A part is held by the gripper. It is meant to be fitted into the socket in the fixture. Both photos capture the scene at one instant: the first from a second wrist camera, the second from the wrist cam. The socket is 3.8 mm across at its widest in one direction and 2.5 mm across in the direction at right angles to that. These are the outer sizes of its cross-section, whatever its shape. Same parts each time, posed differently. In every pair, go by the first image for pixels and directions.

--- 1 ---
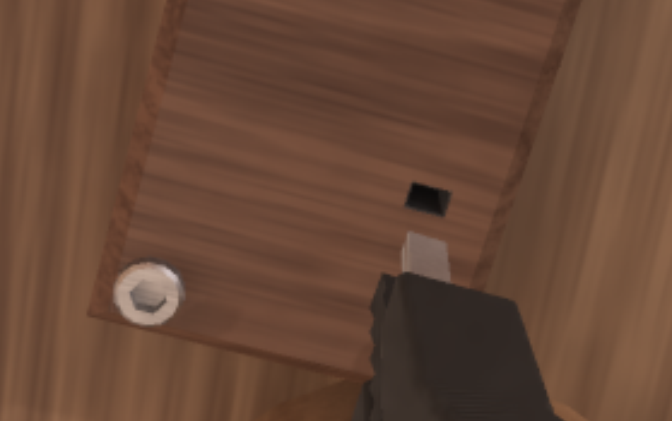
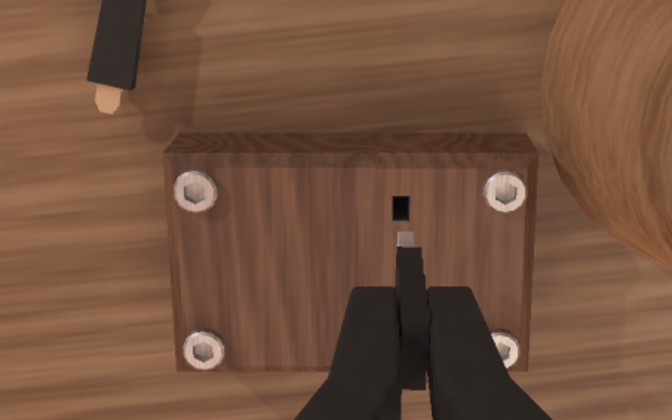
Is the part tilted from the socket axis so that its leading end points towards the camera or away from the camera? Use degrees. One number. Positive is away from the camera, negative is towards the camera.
1
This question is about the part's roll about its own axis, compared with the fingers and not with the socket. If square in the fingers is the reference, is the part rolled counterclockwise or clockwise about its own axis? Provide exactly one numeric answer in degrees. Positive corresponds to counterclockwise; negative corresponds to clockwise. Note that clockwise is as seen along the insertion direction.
-2
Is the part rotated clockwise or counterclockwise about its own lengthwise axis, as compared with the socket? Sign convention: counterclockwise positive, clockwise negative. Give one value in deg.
-2
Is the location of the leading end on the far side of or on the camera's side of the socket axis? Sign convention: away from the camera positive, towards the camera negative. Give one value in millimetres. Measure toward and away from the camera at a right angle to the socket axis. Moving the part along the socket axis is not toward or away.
0

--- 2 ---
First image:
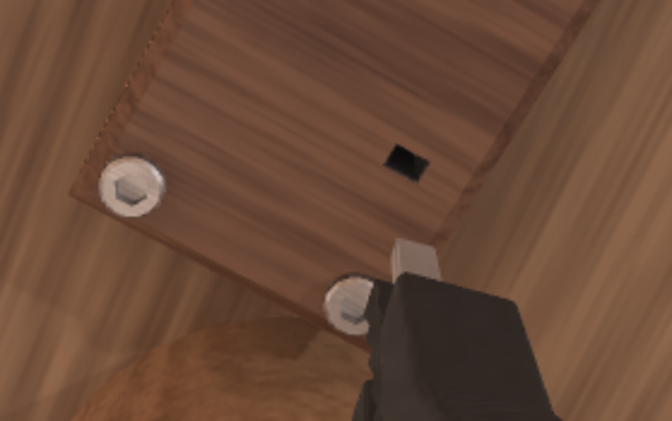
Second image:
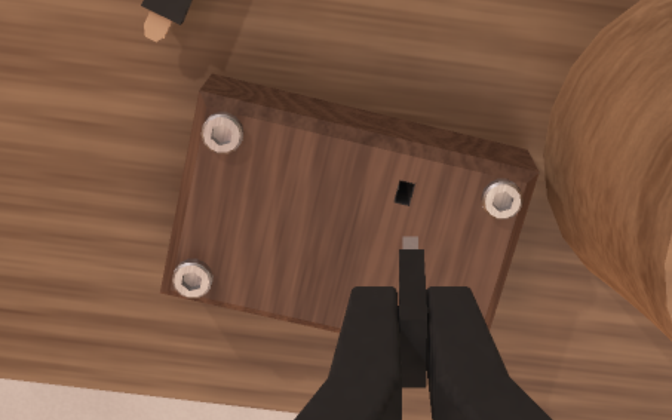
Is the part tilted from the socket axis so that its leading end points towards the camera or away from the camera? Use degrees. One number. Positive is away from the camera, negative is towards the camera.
1
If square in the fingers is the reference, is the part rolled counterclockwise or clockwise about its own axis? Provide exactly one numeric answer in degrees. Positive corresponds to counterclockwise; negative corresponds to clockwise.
0
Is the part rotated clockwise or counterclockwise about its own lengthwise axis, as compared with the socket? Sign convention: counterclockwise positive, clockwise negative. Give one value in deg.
14
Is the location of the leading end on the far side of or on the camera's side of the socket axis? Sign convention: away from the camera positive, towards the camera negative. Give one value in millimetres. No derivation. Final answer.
0

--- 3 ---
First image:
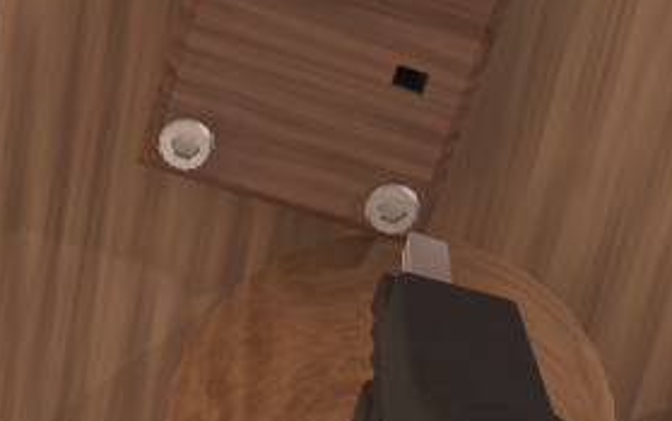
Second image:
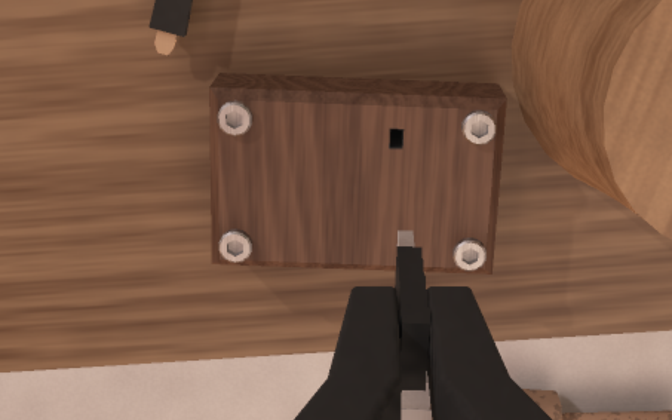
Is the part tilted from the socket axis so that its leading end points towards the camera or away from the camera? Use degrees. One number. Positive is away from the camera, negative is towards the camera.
0
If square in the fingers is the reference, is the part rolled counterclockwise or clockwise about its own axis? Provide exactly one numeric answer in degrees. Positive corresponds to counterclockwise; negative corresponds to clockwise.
-2
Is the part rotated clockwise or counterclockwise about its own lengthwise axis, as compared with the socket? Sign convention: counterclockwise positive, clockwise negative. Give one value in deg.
0
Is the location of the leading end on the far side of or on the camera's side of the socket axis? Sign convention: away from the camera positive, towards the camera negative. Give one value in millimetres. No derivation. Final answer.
0

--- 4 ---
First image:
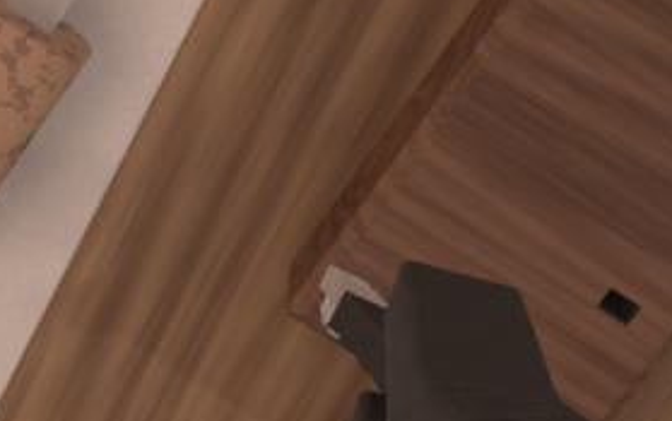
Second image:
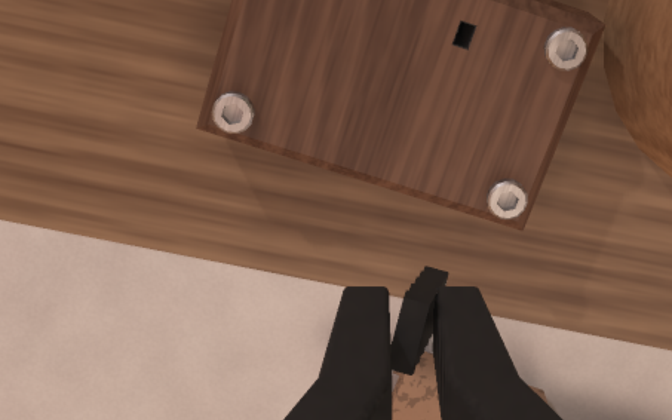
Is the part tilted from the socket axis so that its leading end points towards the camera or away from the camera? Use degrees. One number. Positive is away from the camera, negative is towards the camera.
2
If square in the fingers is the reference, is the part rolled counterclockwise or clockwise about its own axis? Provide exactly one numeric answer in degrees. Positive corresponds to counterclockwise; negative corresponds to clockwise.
-14
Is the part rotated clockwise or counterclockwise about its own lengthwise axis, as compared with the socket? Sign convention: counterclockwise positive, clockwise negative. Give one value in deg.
5
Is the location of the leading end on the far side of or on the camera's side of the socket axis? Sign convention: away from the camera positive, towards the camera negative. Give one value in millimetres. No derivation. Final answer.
-19

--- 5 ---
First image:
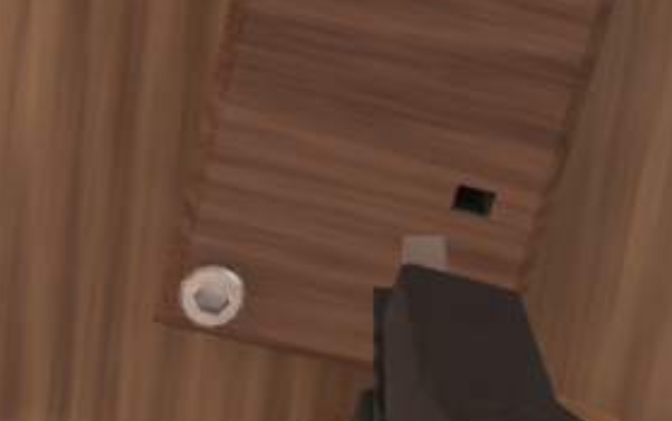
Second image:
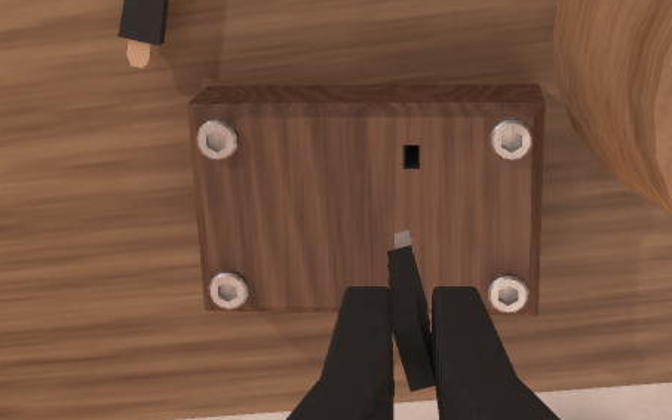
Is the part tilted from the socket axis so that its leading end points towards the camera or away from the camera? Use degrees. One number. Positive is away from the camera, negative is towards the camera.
-4
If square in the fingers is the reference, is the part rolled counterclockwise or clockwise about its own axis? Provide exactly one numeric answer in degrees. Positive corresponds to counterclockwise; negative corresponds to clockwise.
15
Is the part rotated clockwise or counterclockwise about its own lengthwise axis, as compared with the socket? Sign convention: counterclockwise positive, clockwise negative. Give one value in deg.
14
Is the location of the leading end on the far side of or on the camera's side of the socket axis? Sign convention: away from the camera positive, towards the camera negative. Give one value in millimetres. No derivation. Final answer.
-3

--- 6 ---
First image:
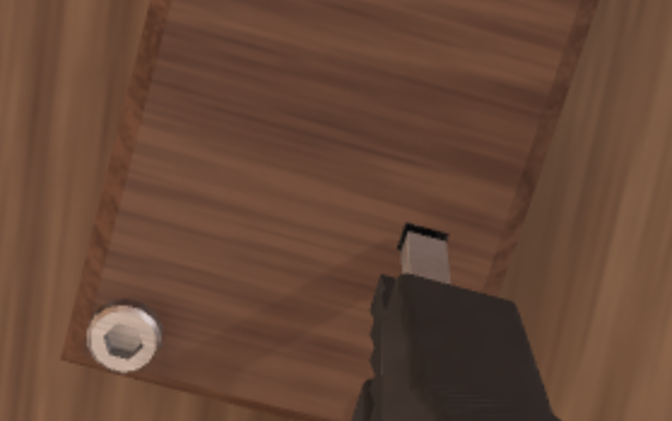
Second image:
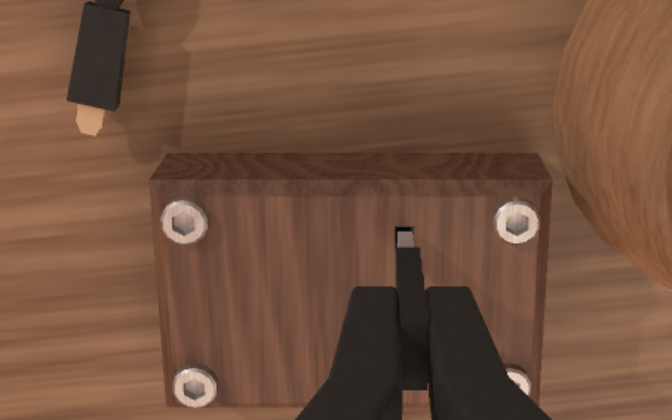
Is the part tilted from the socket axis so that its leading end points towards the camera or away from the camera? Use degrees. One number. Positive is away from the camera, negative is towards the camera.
0
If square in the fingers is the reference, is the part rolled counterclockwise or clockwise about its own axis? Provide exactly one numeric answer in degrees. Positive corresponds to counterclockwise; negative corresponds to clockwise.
0
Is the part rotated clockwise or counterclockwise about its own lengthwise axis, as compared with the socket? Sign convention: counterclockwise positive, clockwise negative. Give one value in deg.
0
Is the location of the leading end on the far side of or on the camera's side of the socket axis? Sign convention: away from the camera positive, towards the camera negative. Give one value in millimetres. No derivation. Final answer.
0
